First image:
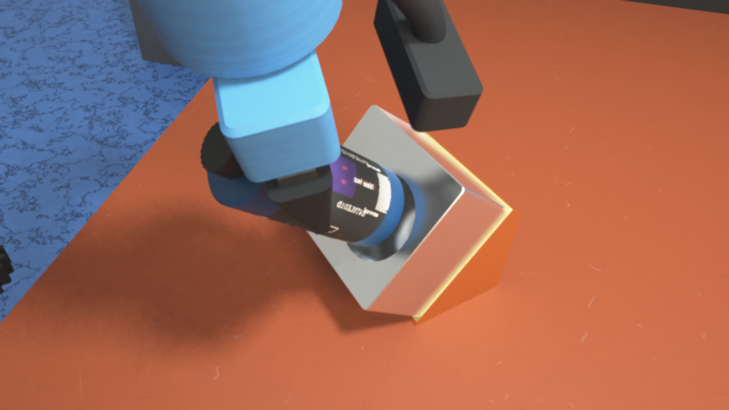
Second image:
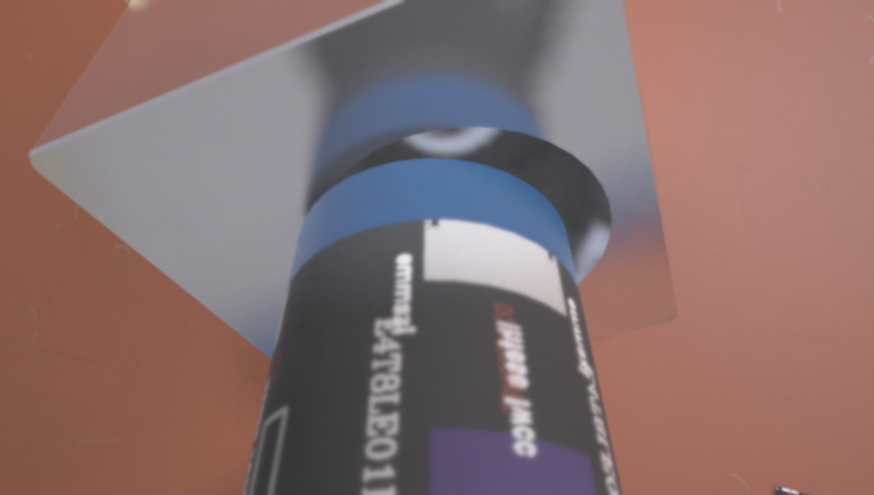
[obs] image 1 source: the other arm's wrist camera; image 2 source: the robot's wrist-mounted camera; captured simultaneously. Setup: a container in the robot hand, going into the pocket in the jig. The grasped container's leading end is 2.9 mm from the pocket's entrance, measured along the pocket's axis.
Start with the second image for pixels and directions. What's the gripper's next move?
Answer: Move the container 6.1 mm right. Then slide it straight in.
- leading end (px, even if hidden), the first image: (371, 206)
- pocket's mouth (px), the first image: (377, 216)
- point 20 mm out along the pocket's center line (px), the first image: (356, 209)
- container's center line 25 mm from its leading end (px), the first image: (345, 196)
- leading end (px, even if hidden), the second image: (433, 255)
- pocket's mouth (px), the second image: (464, 243)
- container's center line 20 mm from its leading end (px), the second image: (433, 344)
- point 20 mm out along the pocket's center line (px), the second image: (469, 331)
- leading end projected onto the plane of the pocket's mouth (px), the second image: (432, 243)
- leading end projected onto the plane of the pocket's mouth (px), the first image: (374, 207)
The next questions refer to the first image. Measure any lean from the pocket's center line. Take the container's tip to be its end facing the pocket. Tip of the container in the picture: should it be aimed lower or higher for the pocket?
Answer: higher
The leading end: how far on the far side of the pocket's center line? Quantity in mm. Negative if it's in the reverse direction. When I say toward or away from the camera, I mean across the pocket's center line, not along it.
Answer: +4.3
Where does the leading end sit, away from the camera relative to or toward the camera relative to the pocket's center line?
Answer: away
